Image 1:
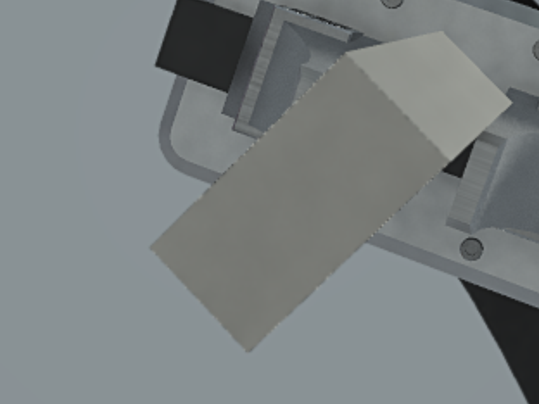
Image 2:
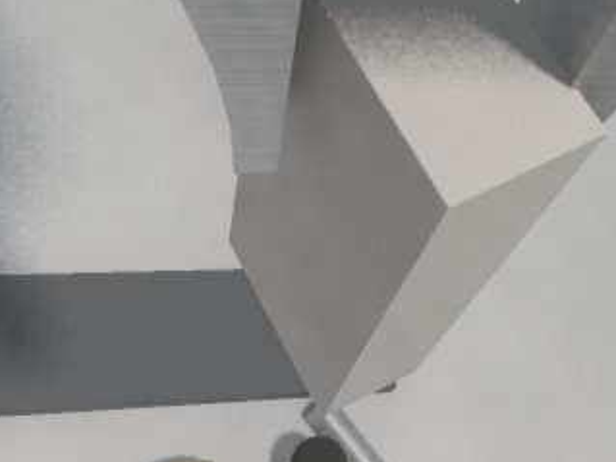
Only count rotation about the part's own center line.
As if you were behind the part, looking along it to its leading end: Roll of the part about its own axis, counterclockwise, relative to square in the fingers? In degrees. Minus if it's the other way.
26.2
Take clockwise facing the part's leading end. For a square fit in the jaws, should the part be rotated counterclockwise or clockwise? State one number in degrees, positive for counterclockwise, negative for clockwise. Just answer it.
26.2
